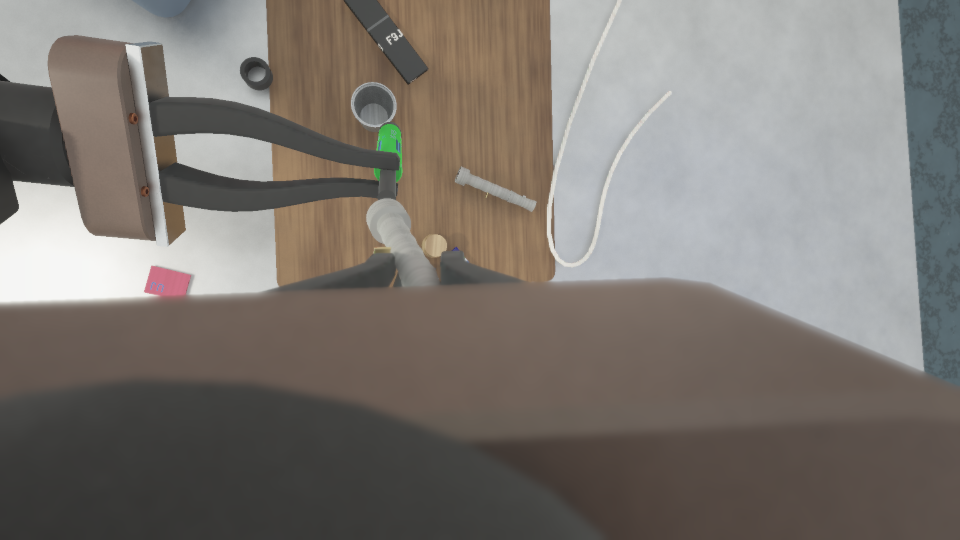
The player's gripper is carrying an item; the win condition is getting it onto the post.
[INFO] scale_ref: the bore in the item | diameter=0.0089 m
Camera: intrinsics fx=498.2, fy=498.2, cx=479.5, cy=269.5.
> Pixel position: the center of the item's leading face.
[386, 217]
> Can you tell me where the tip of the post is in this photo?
[386, 198]
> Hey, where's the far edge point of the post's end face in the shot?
[386, 206]
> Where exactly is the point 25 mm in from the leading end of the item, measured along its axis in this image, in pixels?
[399, 241]
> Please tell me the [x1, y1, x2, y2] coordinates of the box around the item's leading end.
[366, 198, 405, 235]
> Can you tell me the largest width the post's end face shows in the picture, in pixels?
18
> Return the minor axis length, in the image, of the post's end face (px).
17
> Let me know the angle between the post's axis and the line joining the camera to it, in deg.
20
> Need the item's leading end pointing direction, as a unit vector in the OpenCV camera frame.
[-0.35, -0.44, 0.83]
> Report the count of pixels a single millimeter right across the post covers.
2.2
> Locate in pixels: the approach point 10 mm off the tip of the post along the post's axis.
[386, 206]
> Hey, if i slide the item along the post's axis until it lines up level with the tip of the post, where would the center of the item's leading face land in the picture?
[387, 193]
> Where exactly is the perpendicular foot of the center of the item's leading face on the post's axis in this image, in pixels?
[385, 222]
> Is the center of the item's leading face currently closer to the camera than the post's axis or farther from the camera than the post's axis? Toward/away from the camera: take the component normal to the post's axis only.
closer
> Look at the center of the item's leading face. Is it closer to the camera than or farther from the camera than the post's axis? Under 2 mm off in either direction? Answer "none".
closer
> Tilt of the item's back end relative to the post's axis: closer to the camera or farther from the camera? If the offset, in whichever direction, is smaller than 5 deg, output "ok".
ok
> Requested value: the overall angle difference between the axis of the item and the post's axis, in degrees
12
